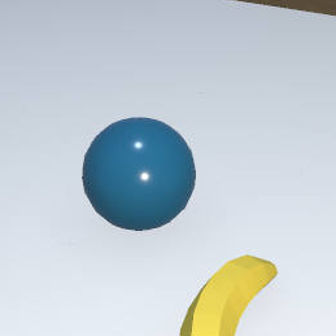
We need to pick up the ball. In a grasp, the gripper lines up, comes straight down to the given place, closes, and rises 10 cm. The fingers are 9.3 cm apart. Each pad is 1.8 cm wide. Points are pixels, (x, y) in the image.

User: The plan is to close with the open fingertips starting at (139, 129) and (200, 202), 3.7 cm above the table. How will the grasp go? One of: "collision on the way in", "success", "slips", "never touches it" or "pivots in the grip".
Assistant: success
